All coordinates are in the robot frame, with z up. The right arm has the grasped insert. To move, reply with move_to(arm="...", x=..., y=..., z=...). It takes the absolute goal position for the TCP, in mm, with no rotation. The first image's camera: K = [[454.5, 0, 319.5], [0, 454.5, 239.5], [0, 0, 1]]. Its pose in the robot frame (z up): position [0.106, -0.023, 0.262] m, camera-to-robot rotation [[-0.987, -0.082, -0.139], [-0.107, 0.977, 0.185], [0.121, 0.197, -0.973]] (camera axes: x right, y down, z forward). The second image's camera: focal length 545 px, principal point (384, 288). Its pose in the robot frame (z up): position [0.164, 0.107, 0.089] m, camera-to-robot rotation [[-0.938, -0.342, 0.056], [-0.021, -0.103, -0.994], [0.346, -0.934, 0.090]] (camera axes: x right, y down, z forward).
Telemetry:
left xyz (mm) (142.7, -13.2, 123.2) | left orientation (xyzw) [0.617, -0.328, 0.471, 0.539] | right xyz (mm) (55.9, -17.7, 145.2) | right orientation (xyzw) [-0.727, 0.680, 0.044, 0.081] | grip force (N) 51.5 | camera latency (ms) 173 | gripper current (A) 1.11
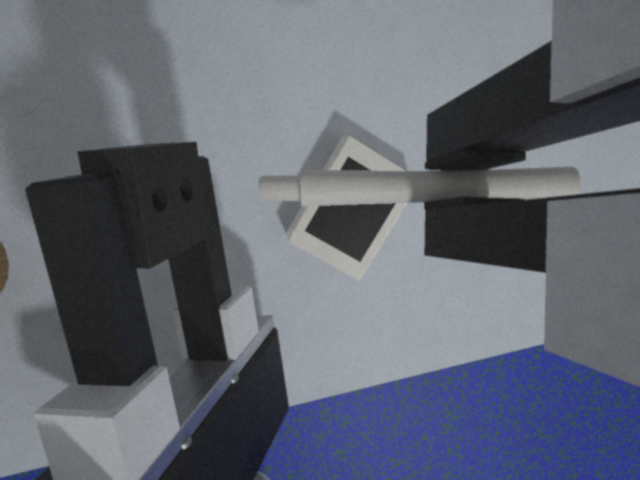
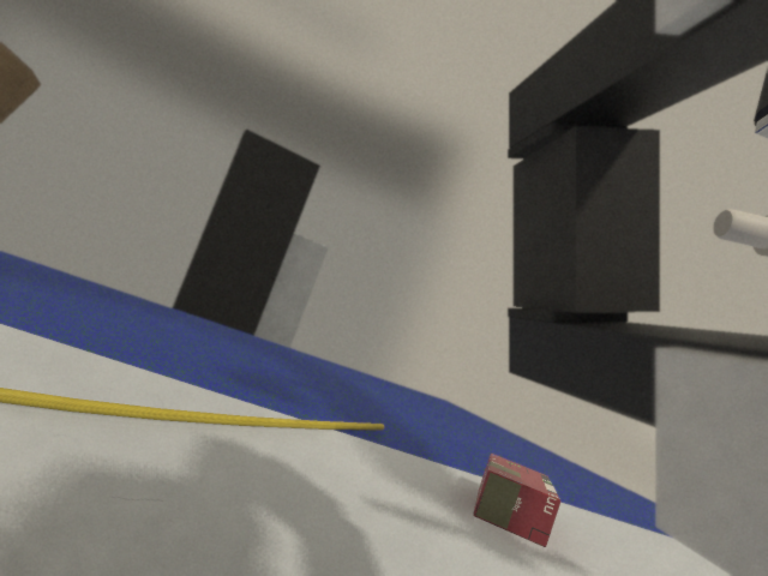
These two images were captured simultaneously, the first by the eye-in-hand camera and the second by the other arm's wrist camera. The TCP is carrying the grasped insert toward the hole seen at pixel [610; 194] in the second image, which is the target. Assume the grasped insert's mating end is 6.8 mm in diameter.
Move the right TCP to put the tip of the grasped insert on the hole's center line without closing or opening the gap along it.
move_to(arm="right", x=57.5, y=-15.5, z=150.3)

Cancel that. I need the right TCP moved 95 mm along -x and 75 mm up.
move_to(arm="right", x=-39.1, y=-17.7, z=220.2)
